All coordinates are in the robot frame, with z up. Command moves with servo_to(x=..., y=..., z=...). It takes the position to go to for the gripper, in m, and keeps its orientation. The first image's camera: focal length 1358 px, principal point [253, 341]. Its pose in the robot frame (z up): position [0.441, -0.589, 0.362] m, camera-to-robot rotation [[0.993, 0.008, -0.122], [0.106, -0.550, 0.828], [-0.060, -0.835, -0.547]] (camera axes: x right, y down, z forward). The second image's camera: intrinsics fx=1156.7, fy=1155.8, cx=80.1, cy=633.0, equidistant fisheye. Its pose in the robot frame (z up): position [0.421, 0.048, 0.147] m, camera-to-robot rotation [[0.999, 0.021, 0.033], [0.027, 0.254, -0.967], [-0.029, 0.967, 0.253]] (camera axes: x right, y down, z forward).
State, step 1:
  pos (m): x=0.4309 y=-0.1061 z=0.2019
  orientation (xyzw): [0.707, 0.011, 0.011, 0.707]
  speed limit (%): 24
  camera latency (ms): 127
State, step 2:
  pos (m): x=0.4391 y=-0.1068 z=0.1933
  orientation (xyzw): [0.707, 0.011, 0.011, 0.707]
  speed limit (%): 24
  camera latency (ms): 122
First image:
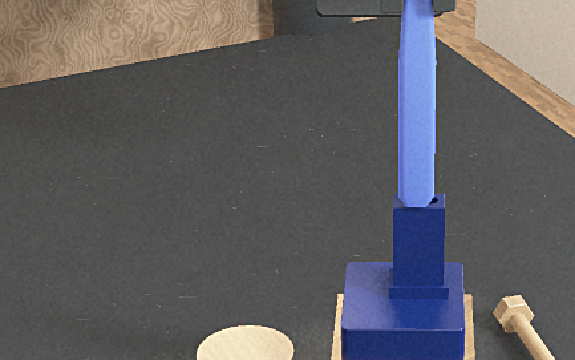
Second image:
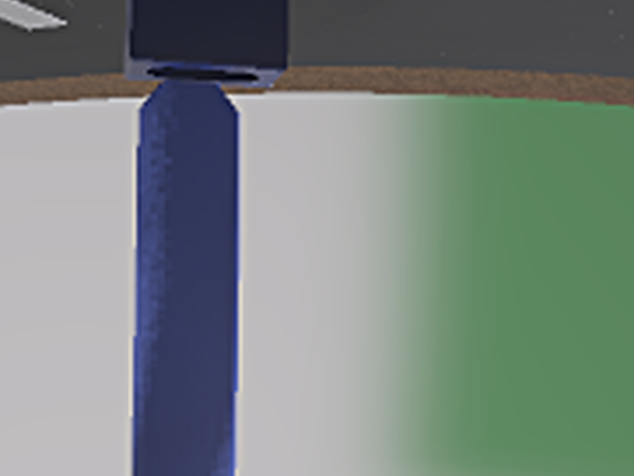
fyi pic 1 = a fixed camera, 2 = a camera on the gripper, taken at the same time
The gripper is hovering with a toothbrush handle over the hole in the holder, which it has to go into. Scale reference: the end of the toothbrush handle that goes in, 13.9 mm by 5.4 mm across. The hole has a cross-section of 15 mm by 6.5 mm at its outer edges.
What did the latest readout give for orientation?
[0.707, 0.011, 0.011, 0.707]
